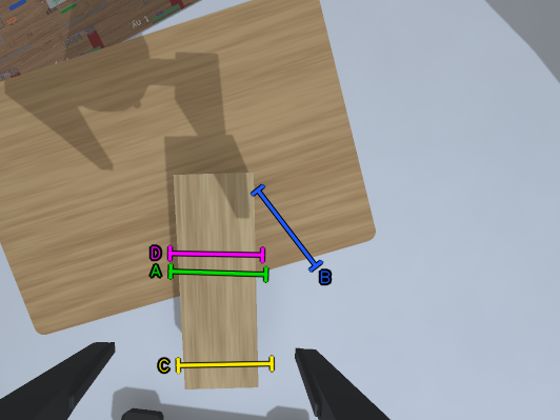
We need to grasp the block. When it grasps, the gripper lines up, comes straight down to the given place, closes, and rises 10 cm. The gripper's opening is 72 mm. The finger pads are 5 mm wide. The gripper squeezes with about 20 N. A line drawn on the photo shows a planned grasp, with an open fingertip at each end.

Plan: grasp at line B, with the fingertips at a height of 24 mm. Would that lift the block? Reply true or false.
false
